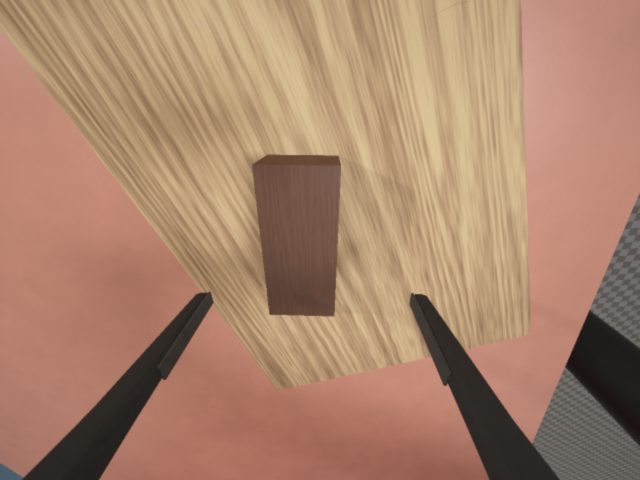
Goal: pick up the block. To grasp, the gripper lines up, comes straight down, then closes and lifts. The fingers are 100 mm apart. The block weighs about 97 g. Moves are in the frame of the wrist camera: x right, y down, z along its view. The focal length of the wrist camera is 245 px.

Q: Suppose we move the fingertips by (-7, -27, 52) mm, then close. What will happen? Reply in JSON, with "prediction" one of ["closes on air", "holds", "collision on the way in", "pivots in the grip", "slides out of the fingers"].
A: {"prediction": "holds"}

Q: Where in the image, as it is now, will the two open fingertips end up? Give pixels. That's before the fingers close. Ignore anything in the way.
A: (233, 243) and (372, 243)
